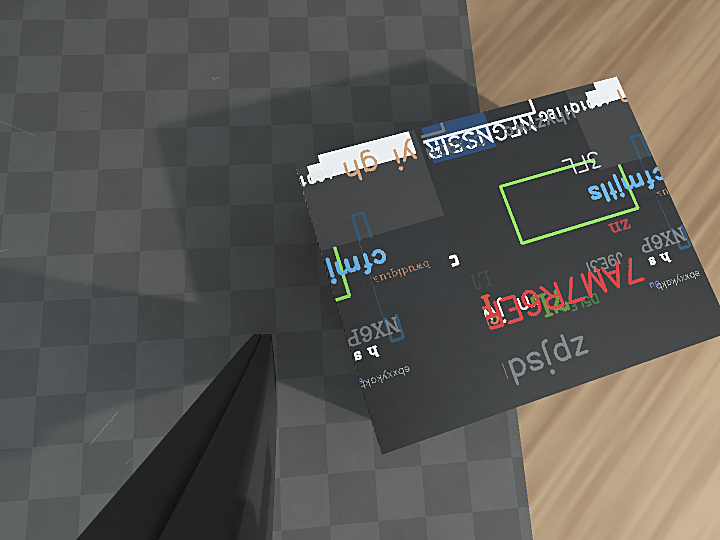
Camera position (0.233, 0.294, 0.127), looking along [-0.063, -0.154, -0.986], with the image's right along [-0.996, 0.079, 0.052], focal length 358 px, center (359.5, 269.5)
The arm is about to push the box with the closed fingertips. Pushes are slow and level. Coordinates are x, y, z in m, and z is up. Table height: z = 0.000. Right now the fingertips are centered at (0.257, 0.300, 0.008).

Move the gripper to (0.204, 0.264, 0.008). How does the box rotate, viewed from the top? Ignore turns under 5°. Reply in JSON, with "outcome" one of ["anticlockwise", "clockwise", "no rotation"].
{"outcome": "clockwise"}

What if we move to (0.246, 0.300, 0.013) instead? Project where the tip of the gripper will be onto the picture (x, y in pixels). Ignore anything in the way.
(300, 351)
